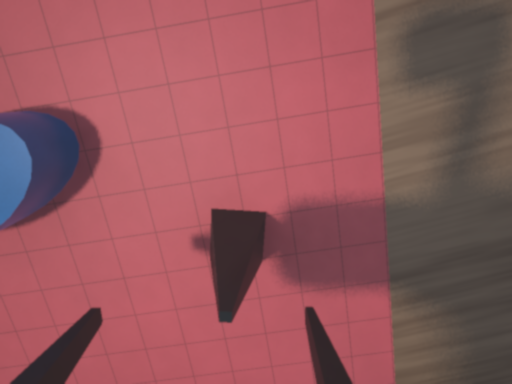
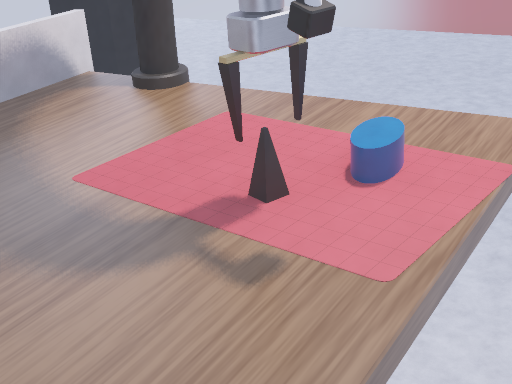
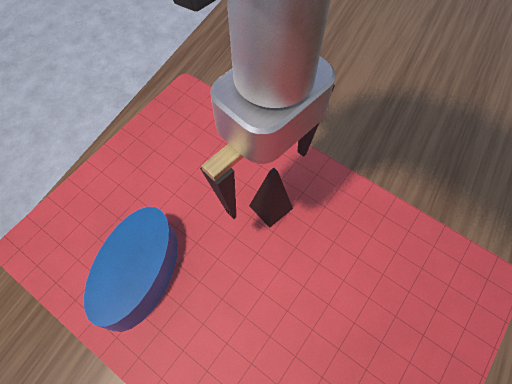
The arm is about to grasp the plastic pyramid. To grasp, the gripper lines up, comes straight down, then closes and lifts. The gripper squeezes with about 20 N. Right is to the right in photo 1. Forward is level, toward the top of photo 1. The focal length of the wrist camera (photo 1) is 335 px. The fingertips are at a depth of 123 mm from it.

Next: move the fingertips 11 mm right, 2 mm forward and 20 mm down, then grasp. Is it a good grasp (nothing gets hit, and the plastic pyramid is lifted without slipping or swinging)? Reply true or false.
true

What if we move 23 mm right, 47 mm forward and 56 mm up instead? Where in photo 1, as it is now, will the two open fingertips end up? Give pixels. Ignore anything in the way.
[56, 287] and [499, 285]

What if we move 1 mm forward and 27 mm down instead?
[128, 274] and [296, 274]

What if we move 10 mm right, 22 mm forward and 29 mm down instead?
[148, 229] and [320, 228]
